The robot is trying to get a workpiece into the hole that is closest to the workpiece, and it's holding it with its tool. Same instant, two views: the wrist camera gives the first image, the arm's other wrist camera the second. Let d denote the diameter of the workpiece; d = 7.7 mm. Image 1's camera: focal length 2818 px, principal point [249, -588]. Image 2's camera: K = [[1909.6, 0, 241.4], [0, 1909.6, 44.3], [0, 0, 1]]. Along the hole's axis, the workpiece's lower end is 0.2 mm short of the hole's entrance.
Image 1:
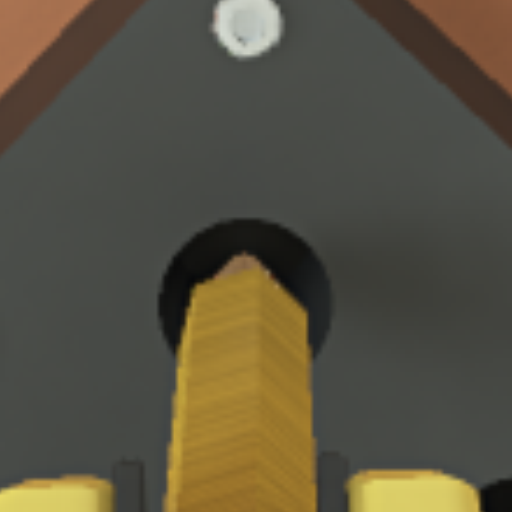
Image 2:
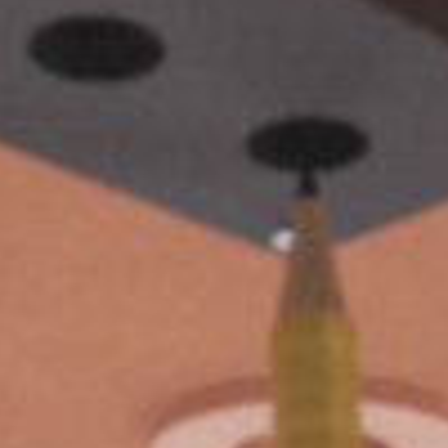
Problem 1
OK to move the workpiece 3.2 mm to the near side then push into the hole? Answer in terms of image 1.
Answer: Not yet. That move goes the wrong way. Move the workpiece 3.2 mm to the far side. Then push it straight in.
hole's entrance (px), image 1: [245, 305]
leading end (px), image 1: [244, 255]
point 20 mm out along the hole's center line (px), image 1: [250, 419]
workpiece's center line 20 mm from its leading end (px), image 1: [242, 358]
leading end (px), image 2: [306, 163]
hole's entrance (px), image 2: [307, 145]
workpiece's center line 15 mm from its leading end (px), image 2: [312, 324]
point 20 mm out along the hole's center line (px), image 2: [311, 364]
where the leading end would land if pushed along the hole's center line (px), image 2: [306, 162]
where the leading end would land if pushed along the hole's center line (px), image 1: [244, 254]
